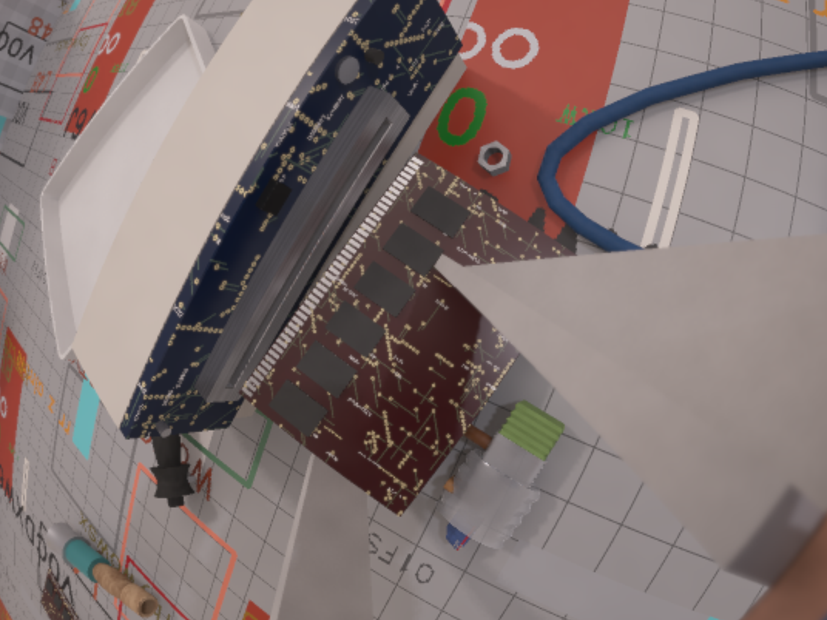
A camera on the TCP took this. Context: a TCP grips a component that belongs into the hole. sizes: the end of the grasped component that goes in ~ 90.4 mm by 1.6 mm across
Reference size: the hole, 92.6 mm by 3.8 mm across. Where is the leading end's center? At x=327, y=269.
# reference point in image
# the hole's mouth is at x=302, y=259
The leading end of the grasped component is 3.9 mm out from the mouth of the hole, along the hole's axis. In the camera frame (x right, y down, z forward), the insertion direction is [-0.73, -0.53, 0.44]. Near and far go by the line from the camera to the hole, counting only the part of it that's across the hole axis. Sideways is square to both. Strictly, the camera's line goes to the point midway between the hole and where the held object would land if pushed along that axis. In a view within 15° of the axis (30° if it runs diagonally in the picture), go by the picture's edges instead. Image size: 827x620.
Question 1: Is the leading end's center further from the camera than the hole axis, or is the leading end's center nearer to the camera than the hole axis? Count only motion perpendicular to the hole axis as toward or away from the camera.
further
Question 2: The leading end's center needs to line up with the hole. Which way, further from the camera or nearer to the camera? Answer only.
nearer
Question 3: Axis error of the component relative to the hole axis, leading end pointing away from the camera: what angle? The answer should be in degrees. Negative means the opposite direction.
-15
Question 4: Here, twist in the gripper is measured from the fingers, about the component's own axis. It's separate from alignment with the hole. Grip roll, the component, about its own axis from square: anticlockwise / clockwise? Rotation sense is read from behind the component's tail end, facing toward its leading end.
clockwise
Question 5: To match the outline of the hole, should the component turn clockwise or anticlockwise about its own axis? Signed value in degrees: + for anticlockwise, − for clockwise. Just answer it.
+13
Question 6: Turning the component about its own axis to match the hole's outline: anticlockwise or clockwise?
anticlockwise
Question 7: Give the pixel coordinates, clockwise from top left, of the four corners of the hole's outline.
x=385, y=118, x=391, y=124, x=234, y=387, x=226, y=387
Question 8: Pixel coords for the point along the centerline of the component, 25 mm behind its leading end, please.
x=396, y=318
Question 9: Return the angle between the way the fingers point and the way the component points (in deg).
71°
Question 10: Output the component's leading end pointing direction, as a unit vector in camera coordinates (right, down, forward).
[-0.80, -0.56, 0.20]
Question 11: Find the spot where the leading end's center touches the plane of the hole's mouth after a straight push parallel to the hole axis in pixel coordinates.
x=318, y=262
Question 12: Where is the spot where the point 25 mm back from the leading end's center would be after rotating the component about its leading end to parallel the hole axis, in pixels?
x=390, y=316
